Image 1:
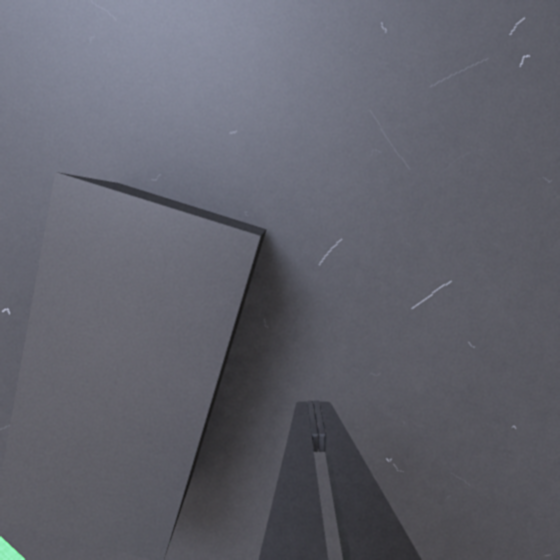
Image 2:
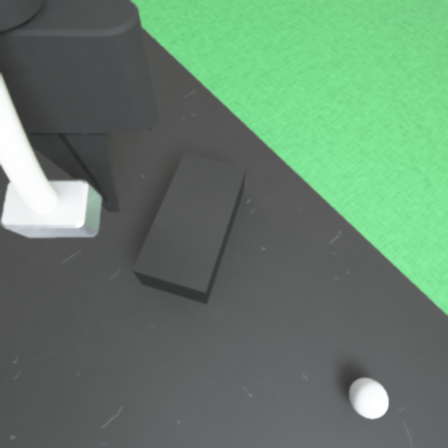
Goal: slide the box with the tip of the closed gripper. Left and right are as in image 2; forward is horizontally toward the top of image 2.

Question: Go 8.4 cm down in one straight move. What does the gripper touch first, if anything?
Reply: The table
